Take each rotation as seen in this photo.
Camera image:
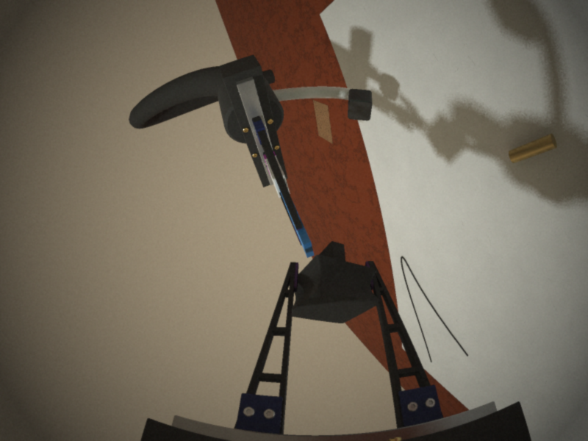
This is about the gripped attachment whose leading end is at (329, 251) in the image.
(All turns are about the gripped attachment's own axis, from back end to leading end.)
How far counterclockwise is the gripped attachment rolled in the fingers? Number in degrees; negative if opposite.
-26
